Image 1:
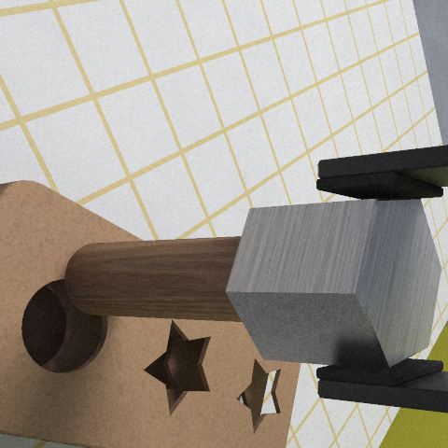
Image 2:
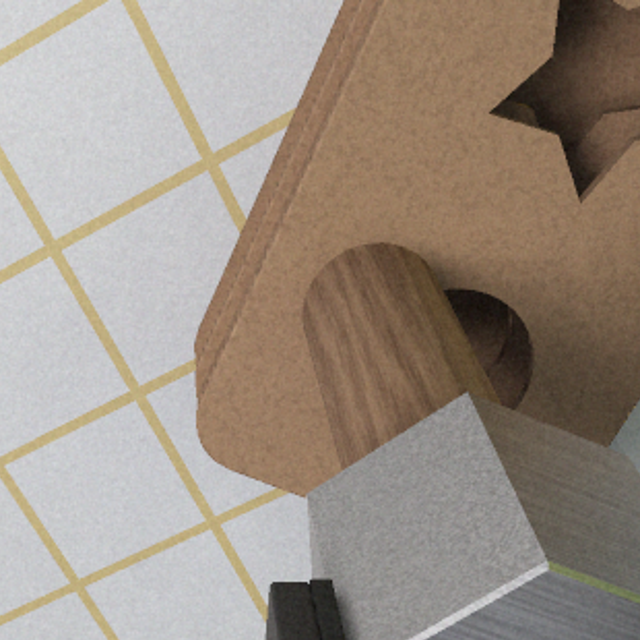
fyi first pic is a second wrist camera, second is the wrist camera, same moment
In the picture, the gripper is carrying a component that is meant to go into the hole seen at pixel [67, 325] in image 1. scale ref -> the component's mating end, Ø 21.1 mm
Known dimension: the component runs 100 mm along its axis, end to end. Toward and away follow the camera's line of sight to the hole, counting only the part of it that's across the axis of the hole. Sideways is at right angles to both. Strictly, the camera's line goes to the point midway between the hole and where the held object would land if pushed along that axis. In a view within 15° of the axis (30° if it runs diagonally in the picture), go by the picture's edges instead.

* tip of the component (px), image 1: (98, 279)
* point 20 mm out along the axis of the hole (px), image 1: (117, 325)
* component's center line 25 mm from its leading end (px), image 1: (157, 279)
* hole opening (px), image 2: (448, 370)
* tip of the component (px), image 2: (371, 310)
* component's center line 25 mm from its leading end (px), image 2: (399, 382)
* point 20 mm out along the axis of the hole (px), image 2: (471, 424)
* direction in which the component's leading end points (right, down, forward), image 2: [0.00, -0.58, 0.82]
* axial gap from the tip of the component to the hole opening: 1 mm
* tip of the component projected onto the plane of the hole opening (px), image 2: (371, 309)
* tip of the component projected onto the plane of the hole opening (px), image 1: (96, 279)

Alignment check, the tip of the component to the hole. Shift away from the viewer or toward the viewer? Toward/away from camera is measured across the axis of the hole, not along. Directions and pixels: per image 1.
toward

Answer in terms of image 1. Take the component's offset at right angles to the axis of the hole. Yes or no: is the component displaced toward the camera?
No

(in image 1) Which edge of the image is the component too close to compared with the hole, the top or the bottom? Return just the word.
top

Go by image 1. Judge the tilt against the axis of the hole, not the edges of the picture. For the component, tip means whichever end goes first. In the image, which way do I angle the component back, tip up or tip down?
Tip down

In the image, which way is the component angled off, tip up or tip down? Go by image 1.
Tip up

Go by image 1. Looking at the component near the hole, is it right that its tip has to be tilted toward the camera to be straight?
Yes

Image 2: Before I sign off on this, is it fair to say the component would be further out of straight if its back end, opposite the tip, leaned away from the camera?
Yes

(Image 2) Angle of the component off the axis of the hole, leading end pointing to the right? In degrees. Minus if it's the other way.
-1
